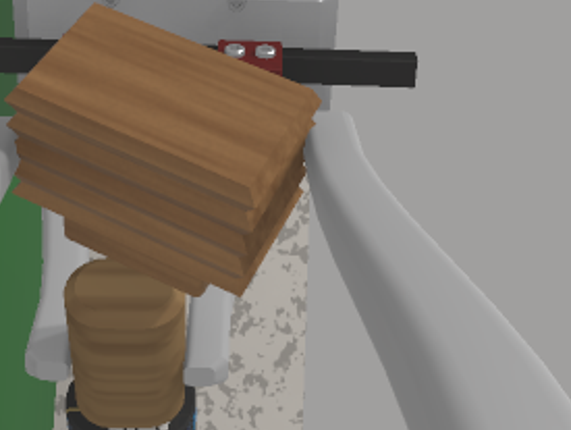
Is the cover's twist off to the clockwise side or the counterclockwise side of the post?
clockwise

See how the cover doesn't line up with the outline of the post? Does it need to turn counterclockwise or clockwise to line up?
counterclockwise

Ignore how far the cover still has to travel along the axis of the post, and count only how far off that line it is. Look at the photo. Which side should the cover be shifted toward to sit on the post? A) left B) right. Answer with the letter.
A

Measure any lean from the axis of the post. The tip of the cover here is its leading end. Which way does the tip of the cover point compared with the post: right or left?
Left

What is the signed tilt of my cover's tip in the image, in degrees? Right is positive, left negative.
-3°

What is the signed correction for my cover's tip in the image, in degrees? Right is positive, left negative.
3°

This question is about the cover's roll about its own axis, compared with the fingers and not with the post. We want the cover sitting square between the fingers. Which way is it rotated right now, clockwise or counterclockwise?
Right now it's rotated clockwise, by 26°.

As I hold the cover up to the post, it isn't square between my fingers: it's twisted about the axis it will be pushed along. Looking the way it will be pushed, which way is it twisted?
Clockwise

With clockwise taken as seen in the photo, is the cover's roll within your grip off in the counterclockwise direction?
No

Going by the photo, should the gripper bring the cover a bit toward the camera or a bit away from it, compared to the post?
A bit toward the camera, 2 mm.

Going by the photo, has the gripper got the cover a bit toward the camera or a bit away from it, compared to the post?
A bit away from the camera, 2 mm.
